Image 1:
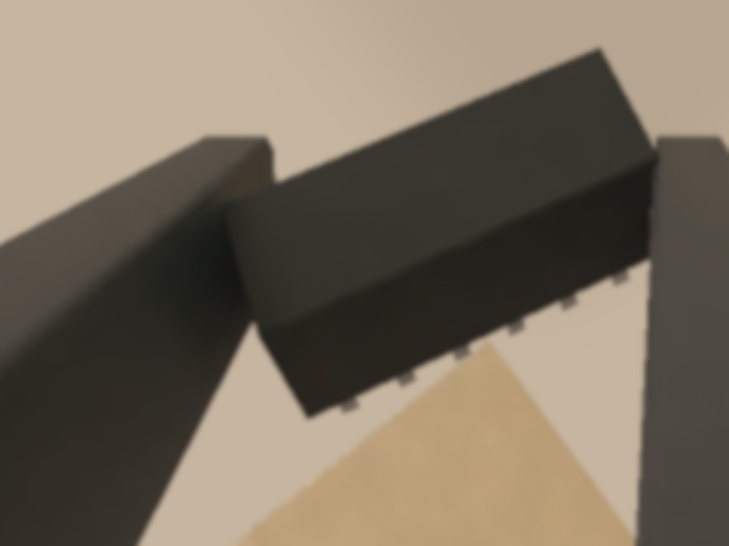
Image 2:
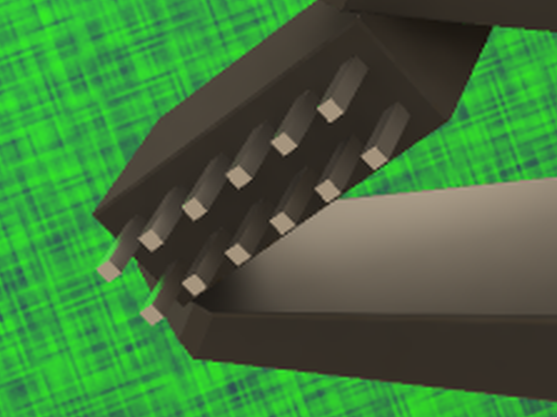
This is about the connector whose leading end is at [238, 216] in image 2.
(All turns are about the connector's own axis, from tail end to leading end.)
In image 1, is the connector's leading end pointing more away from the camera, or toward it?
Away
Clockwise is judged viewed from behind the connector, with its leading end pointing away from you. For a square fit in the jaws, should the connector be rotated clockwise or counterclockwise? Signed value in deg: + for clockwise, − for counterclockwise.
26.4
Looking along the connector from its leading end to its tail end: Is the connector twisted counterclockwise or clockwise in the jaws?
Clockwise
